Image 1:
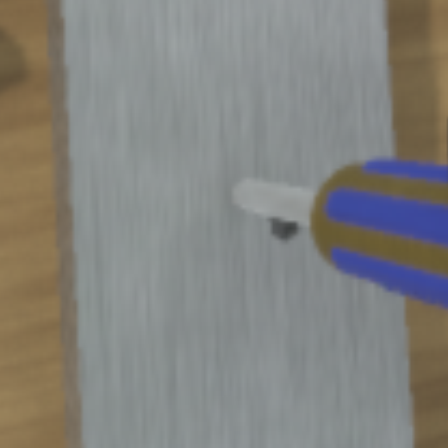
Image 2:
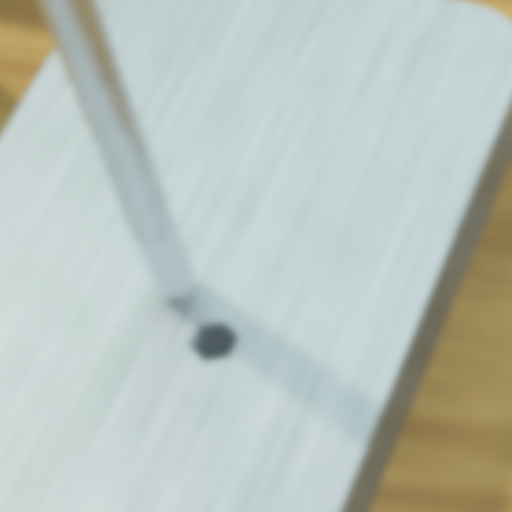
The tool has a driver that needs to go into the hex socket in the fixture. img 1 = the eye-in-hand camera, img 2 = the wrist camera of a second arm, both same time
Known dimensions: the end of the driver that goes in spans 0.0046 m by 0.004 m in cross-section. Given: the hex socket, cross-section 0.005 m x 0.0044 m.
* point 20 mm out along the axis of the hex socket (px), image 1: (332, 218)
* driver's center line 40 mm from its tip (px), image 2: (77, 26)
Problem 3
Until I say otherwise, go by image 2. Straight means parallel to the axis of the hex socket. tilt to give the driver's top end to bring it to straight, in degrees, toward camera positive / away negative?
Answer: -4°
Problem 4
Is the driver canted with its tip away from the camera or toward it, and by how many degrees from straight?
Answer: Tip away from the camera, 4°
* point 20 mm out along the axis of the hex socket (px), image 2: (191, 211)
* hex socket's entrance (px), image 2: (213, 341)
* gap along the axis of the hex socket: 1 mm
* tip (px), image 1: (246, 194)
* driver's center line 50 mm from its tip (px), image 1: (358, 218)
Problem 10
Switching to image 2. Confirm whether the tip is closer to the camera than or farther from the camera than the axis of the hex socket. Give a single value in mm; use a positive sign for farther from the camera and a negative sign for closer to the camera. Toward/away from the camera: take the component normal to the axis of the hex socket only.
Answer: +7
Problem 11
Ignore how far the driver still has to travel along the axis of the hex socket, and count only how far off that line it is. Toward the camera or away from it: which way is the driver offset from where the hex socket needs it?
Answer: Away
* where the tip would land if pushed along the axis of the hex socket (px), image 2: (175, 289)
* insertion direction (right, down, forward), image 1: [-0.36, 0.13, 0.92]
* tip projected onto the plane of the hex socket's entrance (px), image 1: (243, 194)
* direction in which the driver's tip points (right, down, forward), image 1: [-0.32, 0.02, 0.95]
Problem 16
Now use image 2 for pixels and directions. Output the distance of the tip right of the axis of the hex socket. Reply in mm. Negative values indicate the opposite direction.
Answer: -3
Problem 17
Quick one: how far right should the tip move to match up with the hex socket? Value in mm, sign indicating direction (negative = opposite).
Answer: +3
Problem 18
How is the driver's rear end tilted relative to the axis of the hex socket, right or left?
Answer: left
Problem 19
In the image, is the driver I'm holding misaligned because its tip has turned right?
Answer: Yes
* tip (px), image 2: (173, 281)
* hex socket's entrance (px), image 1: (284, 224)
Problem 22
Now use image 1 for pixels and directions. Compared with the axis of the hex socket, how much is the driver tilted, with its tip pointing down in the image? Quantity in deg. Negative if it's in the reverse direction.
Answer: -6
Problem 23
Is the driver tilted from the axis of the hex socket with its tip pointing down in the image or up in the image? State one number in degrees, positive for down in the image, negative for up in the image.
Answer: -6
